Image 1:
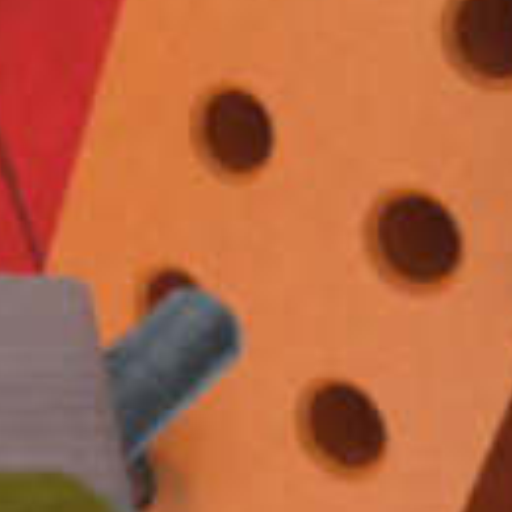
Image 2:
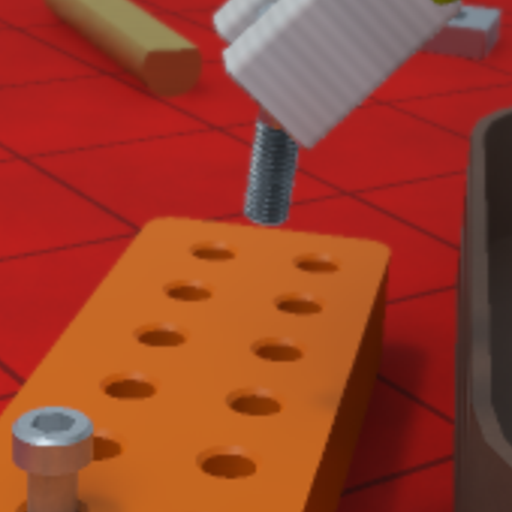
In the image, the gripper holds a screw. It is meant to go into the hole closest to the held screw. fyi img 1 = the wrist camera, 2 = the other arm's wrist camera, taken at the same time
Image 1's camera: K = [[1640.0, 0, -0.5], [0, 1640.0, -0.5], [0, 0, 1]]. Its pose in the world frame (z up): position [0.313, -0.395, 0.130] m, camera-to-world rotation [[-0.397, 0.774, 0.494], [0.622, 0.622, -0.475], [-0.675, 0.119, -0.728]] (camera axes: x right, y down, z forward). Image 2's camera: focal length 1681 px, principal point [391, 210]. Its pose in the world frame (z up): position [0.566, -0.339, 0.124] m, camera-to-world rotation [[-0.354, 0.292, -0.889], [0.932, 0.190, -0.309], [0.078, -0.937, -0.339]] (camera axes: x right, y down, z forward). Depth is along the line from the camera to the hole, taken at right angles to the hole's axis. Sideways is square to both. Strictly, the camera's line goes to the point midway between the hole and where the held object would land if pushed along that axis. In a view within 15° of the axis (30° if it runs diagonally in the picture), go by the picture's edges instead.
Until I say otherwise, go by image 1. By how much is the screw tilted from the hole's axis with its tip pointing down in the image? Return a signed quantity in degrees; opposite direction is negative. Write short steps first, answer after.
Tip at [204, 326]
10 mm back along its center line: [114, 407]
If it were straight, that would be at [105, 371]
The difference has a component of 36.6 px down in the image
At about 17.41 px/mm, that's 36.6 / 17.41 = 2.1 mm
Its rear end leans asin(2.1 / 10) = 12° that way, so its tip points up in the image
Answer: -12
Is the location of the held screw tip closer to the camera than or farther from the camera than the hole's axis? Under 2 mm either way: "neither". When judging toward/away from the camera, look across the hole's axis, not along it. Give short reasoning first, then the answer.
Image 1: tip at [204, 326], hole at [413, 241]
Image 2: tip at [265, 214], hole at [256, 401]
Let g be the gap along the axis, d the offset away from image 1's camera, and s the offset downward in image 1
s ≈ -0.6 mm
In image 1 it looks 14.1 mm out along the axis: 0.53 g + 0.85 d = 14.1
In image 2 it looks 24.4 mm out along the axis: 0.89 g - 0.3 d - 0.33 s = 24.4
Solving: g = 27.1 mm, d = -0.3 mm
Answer: neither
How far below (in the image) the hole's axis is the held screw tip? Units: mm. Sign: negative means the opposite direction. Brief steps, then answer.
Tip at [204, 326], hole at [413, 241]
Gap along the axis ≈ 27.0 mm
Pushed straight in, it lands at [413, 232]
Its miss has a component of 8.5 px up in the image
Scale that way ≈ 13.62 px/mm
Offset = 8.5 / 13.62 = 0.6 mm
Answer: -0.6
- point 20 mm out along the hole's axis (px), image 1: [265, 309]
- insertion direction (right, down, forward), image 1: [0.67, -0.12, 0.73]
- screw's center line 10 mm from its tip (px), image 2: [275, 150]
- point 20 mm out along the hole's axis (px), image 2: [264, 265]
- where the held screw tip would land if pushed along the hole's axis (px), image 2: [255, 398]
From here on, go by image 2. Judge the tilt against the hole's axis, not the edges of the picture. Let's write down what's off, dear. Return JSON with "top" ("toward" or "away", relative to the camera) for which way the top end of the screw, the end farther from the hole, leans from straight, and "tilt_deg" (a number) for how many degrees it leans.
{"top": "toward", "tilt_deg": 12}
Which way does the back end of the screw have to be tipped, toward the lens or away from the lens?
Away from the lens
